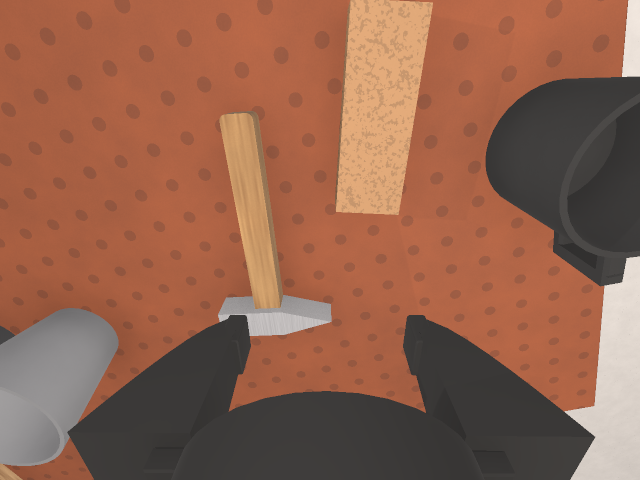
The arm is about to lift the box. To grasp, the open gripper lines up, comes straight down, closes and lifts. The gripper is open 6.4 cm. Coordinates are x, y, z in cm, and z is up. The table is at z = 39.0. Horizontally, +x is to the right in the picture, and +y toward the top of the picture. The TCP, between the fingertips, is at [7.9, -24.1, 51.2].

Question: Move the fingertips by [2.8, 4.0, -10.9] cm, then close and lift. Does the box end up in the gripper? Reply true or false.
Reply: true
